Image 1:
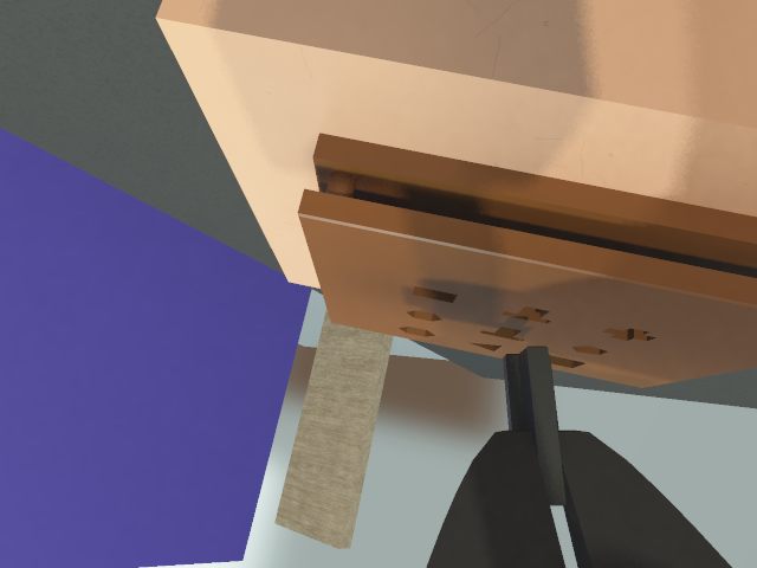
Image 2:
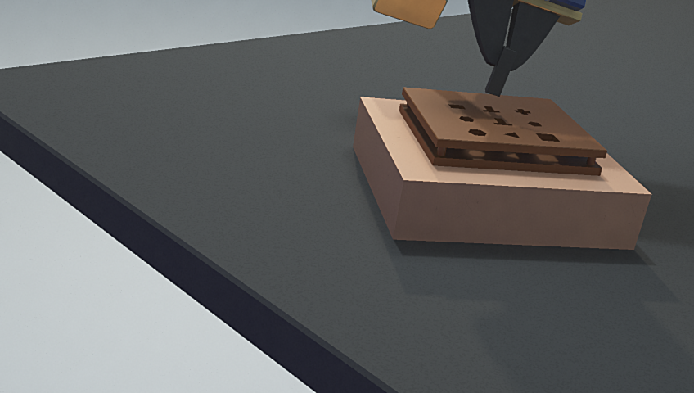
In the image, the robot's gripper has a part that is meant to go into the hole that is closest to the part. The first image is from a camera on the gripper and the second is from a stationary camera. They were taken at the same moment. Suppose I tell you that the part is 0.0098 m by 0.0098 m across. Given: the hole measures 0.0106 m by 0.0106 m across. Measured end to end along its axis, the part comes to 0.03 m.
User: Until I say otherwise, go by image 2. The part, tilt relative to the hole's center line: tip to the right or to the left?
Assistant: Left
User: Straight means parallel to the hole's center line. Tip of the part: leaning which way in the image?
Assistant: Left
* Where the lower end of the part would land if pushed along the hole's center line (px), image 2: [487, 106]
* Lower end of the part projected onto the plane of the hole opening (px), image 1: [535, 309]
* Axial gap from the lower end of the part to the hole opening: 9.4 mm
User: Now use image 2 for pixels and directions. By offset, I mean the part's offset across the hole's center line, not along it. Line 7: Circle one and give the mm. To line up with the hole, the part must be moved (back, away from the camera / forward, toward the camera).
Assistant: Forward, toward the camera, 4.3 mm
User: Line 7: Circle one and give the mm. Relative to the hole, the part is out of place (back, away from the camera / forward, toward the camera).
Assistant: Back, away from the camera, 4.3 mm
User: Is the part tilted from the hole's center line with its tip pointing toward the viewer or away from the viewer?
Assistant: Toward
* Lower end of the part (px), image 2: [490, 92]
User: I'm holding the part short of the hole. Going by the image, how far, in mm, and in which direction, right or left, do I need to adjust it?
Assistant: 2.1 mm, right
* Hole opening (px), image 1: [530, 314]
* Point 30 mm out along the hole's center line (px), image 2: [499, 64]
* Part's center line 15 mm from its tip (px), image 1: [538, 423]
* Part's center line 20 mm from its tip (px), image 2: [502, 63]
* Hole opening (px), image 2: [490, 109]
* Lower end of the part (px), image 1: [530, 351]
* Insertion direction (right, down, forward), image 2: [-0.14, 0.90, 0.42]
